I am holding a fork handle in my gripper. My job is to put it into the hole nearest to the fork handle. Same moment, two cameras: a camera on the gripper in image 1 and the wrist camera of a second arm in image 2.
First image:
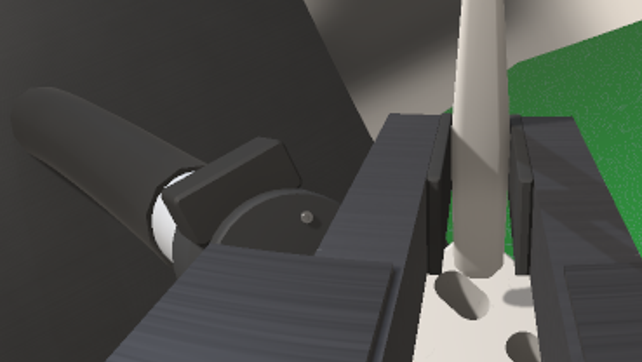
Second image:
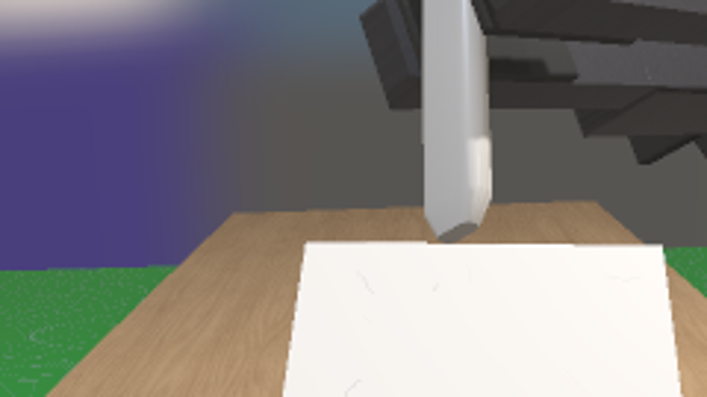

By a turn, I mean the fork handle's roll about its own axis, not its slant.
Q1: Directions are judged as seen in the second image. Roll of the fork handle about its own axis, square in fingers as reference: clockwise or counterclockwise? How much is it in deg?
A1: 0°
